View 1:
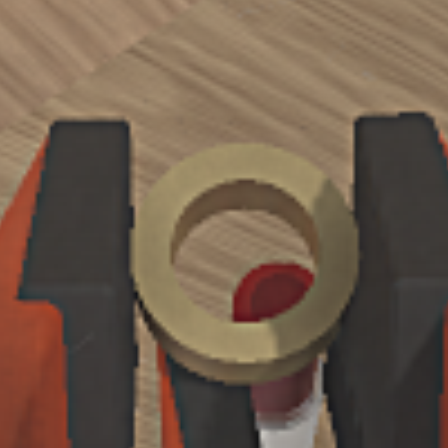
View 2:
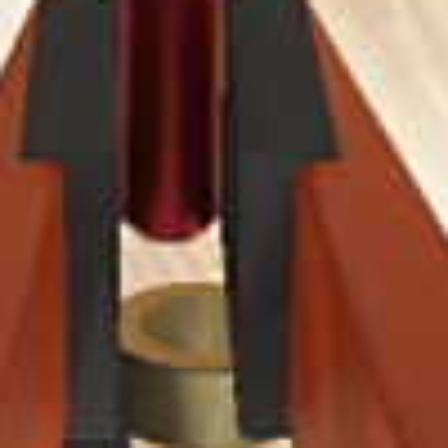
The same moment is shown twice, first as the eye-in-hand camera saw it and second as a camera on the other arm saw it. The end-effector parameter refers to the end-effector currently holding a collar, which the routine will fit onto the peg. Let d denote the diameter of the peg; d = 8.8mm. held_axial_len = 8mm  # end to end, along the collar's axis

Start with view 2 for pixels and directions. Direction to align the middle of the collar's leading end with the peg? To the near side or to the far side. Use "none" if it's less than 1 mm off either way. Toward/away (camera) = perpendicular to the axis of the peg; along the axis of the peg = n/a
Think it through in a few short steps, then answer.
View 2: leading end at (206, 322), peg at (169, 232)
View 1: leading end at (244, 277), peg at (281, 302)
Let g be the gap along the axis, d the offset away from view 2's camera, and s the offset to the right in view 2
s ≈ 3.4 mm
In view 2 it looks 8.1 mm out along the axis: 0.92 g - 0.39 d = 8.1
In view 1 it looks 1.8 mm out along the axis: 0.27 g + 0.91 d - 0.33 s = 1.8
Solving: g = 9.0 mm, d = 0.5 mm
So: none
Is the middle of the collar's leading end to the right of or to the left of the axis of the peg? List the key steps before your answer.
Leading end at (206, 322), peg at (169, 232)
Gap along the axis ≈ 9.0 mm
Pushed straight on, it lands at (207, 230)
Its miss has a component of 38.5 px right
Scale that way ≈ 11.28 px/mm
Offset = 38.5 / 11.28 = 3.4 mm
So: right
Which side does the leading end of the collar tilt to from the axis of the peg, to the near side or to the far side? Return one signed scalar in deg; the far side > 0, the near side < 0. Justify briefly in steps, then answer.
Leading end at (206, 322)
10 mm back along its center line: (205, 422)
If it were straight, that would be at (205, 422)
The difference has a component of 0.0 px to the far side
At about 5.27 px/mm, that's 0.0 / 5.27 = 0.0 mm
Its rear end leans asin(0.0 / 10) = 0° that way
So: 0
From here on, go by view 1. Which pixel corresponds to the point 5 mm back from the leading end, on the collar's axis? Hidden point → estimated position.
(244, 260)
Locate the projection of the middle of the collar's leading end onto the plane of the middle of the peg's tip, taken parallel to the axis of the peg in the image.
(242, 305)
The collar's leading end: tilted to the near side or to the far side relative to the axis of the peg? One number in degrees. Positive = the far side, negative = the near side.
0
